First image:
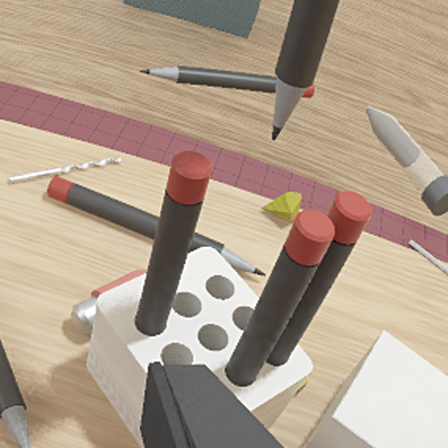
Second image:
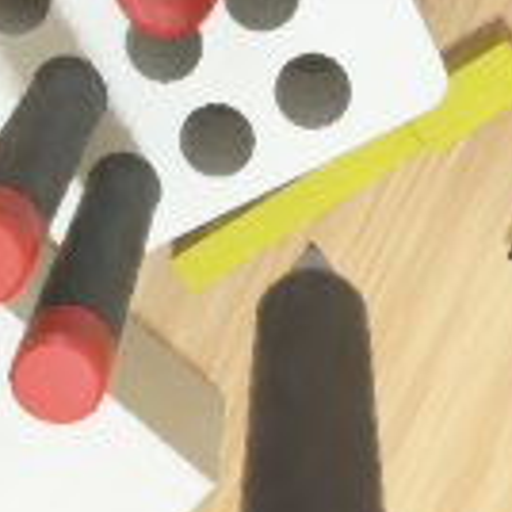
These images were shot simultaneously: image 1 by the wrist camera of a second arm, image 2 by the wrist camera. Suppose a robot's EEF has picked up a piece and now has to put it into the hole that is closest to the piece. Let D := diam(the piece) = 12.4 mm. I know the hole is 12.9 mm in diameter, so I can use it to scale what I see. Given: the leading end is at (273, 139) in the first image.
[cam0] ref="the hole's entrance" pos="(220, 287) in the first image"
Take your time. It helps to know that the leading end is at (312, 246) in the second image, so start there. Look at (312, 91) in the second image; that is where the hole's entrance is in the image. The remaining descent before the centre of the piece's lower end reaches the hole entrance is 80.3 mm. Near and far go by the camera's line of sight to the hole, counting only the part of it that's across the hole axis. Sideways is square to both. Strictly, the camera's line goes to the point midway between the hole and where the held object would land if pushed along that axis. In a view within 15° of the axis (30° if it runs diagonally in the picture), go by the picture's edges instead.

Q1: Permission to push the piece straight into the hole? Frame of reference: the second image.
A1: Yes. It's lined up and straight, so push it straight in.
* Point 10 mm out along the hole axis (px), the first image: (225, 272)
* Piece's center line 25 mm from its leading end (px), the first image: (293, 77)
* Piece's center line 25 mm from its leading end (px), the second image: (312, 320)
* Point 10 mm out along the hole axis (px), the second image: (312, 106)
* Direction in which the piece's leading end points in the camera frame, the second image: [0.00, -0.45, 0.89]
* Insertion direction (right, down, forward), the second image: [0.00, -0.45, 0.89]
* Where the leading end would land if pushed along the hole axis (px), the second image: (312, 91)
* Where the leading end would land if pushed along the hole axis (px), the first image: (220, 287)
